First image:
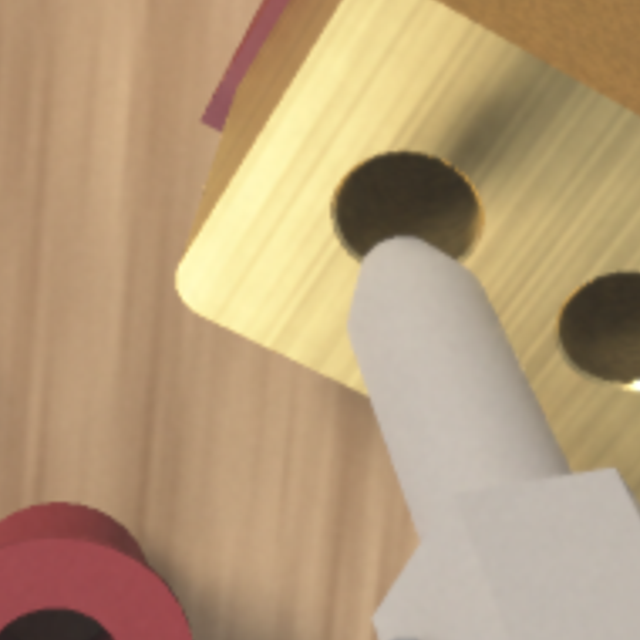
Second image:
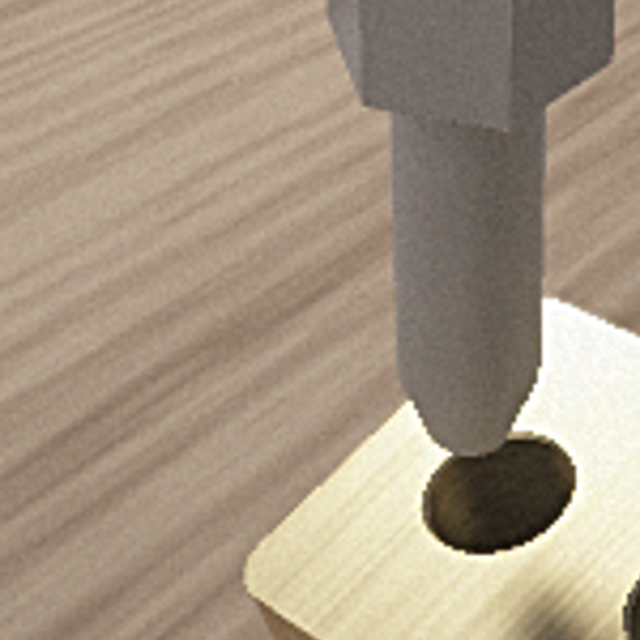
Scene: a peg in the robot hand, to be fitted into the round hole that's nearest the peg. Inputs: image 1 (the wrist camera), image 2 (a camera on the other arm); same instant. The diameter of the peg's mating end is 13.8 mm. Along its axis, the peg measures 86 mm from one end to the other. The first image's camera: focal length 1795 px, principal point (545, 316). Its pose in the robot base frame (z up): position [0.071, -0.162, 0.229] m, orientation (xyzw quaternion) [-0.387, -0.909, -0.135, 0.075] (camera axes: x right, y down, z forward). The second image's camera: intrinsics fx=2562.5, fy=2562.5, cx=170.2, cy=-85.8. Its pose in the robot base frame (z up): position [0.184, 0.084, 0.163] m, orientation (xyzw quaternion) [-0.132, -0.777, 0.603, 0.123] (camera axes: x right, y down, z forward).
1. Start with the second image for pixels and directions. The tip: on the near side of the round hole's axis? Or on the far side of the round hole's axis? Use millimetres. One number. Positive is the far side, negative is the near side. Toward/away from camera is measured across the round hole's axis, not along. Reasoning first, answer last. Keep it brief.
The second image: tip at (468, 423), round hole at (498, 491)
The first image: tip at (399, 273), round hole at (407, 217)
Let g be the gap along the axis, d the offset away from the second image's camera, and s the offset to the right in the second image
s ≈ -0.1 mm
In the second image it looks 7.0 mm out along the axis: 0.72 g + 0.7 d = 7.0
In the first image it looks 5.7 mm out along the axis: 0.55 g - 0.65 d - 0.52 s = 5.7
Solving: g = 10.0 mm, d = -0.3 mm
=> -0.3
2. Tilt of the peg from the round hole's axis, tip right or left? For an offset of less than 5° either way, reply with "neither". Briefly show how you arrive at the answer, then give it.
Tip at (468, 423)
50 mm back along its center line: (467, 20)
If it were straight, that would be at (295, 31)
The difference has a component of 160.0 px right
At about 11.51 px/mm, that's 160.0 / 11.51 = 13.9 mm
Its rear end leans asin(13.9 / 50) = 16° that way, so its tip points left
=> Left
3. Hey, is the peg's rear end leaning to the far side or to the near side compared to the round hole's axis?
Near side
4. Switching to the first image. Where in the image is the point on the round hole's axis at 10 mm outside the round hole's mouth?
(399, 271)
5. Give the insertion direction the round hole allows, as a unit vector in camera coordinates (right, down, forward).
[0.02, -0.59, 0.81]
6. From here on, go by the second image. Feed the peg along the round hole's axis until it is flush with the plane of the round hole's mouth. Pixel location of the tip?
(498, 492)
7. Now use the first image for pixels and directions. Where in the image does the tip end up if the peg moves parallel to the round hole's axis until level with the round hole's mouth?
(407, 218)
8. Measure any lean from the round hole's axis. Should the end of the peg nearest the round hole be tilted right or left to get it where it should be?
right
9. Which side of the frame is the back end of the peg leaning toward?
Right
